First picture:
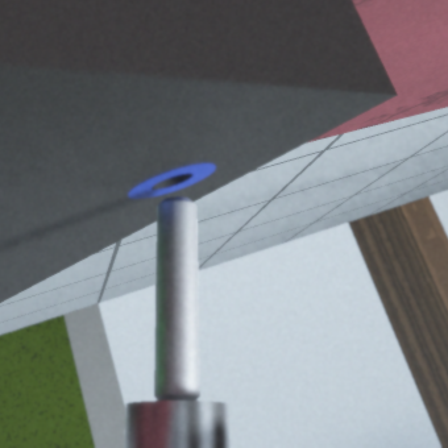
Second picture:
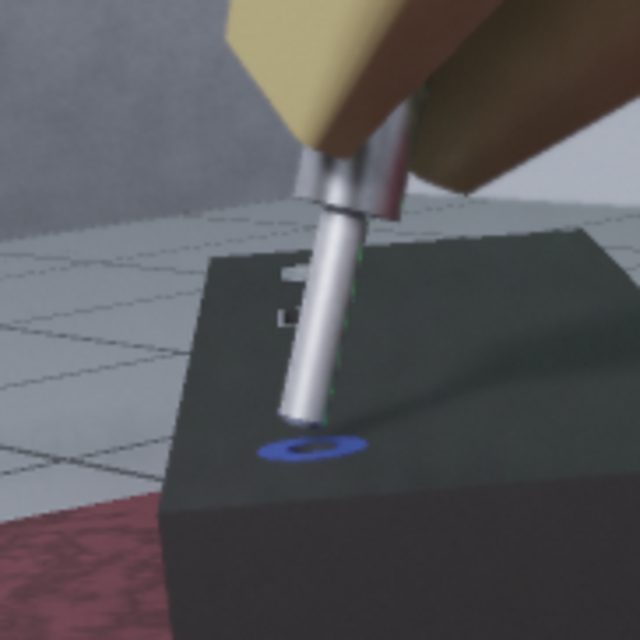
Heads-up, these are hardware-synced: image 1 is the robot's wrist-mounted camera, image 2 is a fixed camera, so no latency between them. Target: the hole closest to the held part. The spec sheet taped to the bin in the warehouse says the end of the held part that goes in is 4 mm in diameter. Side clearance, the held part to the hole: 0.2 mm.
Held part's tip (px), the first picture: (177, 201)
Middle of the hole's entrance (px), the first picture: (172, 181)
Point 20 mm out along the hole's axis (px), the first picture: (241, 395)
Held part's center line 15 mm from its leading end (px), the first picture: (177, 366)
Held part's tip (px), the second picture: (301, 425)
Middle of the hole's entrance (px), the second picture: (312, 448)
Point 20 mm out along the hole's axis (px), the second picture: (288, 203)
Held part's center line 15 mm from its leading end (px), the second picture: (339, 246)
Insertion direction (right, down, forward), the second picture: [0.06, 0.94, 0.34]
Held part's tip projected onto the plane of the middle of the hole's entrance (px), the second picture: (303, 447)
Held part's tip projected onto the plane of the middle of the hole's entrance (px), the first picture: (171, 183)
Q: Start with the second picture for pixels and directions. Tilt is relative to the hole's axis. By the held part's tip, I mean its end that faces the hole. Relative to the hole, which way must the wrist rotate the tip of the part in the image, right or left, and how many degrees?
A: Right, 18 degrees
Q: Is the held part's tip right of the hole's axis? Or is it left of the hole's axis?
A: Left
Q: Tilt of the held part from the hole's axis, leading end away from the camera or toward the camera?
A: Toward
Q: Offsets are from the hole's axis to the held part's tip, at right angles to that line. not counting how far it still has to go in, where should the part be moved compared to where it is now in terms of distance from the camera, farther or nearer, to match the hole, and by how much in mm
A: nearer, 1 mm
